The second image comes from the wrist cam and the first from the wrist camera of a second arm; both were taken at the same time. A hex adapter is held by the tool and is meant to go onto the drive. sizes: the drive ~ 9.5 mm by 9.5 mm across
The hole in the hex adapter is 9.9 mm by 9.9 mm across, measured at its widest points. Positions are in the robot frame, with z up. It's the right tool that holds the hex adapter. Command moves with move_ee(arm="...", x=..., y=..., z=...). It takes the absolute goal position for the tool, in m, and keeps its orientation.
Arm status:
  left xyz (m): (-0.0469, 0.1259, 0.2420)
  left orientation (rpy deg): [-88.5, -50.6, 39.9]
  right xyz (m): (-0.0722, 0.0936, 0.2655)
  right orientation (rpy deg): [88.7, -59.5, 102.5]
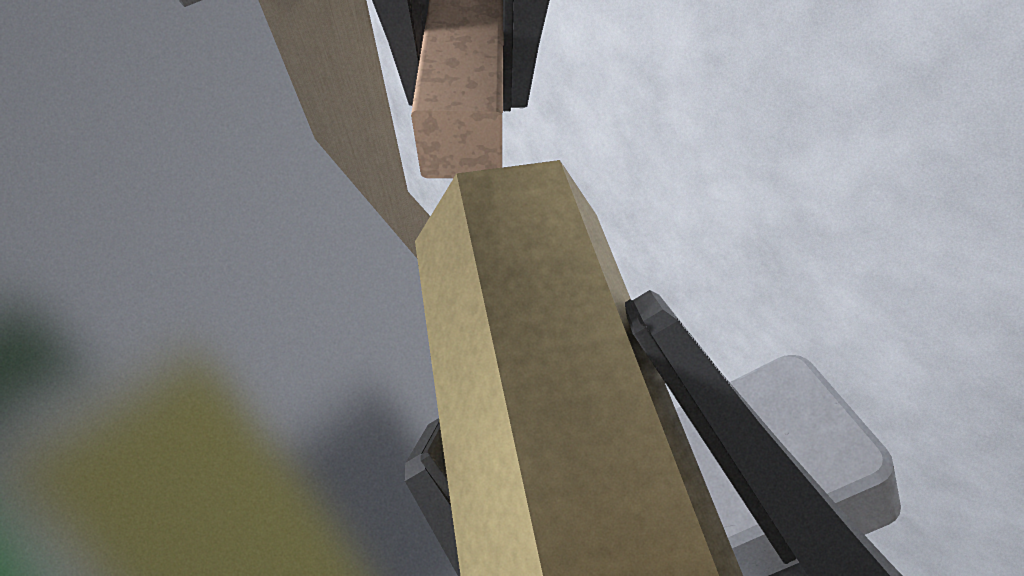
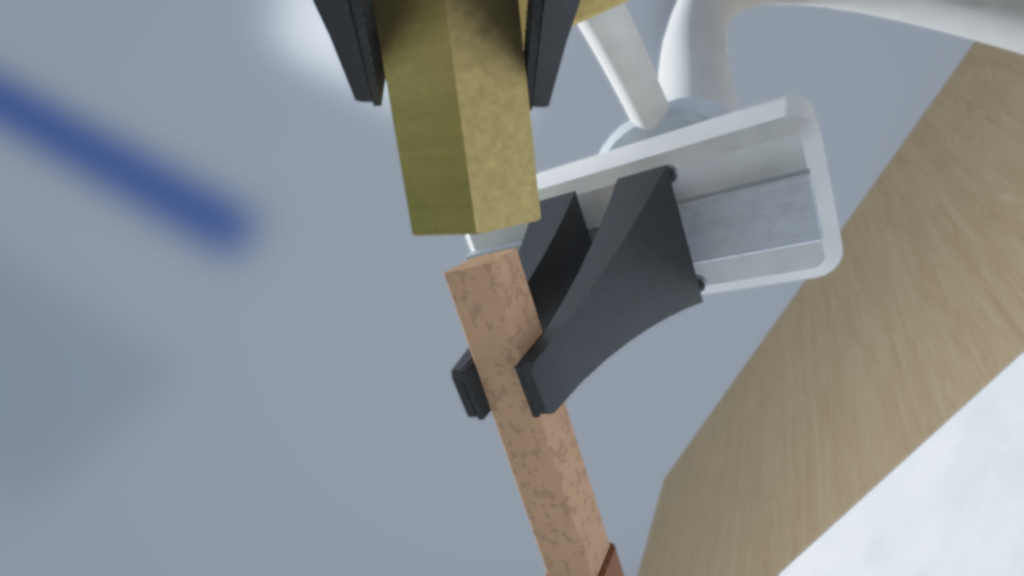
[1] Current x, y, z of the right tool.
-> (-0.0722, 0.0936, 0.2655)
